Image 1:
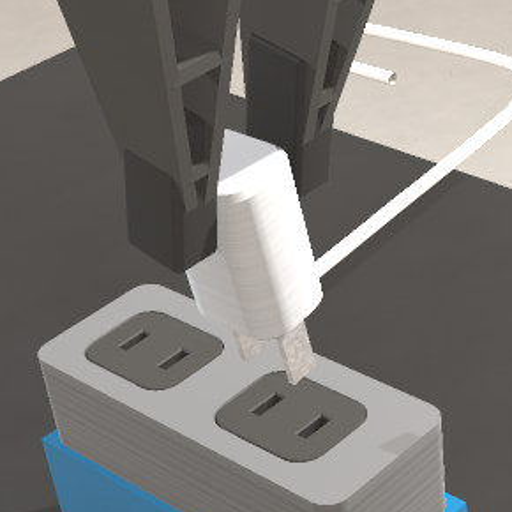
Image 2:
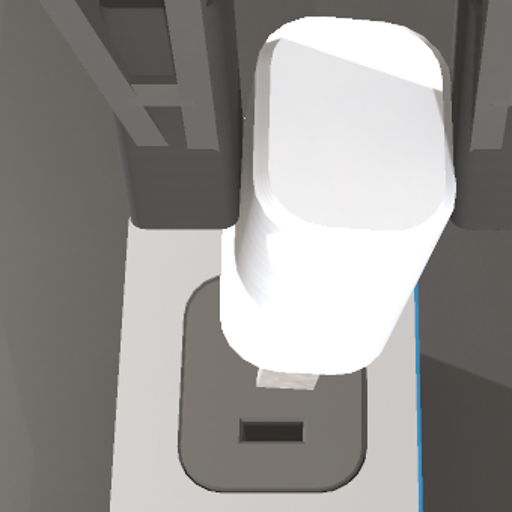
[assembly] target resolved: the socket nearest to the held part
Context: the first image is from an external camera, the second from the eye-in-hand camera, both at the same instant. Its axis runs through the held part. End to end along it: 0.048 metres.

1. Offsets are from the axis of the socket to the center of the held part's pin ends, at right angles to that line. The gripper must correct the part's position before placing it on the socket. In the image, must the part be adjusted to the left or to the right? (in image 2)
To the left

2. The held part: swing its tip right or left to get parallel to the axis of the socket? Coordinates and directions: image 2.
right

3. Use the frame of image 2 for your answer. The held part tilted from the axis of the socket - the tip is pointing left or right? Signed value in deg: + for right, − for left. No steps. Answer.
-9.2

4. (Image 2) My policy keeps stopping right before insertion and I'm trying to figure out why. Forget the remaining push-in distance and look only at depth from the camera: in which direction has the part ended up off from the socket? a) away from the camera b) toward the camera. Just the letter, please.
a

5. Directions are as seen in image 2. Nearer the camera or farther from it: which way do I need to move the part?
Nearer the camera.
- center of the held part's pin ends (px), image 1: (278, 363)
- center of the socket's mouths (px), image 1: (290, 414)
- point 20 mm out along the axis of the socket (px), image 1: (278, 333)
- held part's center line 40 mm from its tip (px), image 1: (229, 199)
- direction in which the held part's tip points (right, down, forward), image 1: [0.21, 0.70, 0.69]
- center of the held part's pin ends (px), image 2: (285, 330)
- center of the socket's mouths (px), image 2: (273, 379)
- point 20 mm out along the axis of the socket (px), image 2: (266, 317)
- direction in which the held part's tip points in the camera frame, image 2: [-0.16, 0.45, 0.88]
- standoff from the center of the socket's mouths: 14.2 mm
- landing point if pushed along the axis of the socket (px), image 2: (289, 373)
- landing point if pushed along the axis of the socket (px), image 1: (286, 421)

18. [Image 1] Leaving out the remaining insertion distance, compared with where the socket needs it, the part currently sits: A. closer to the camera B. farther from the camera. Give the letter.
A

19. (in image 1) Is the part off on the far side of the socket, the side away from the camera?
No

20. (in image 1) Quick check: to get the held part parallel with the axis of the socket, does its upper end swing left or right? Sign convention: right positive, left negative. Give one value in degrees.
6.5

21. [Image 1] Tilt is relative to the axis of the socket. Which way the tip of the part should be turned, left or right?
It should be turned to the left.
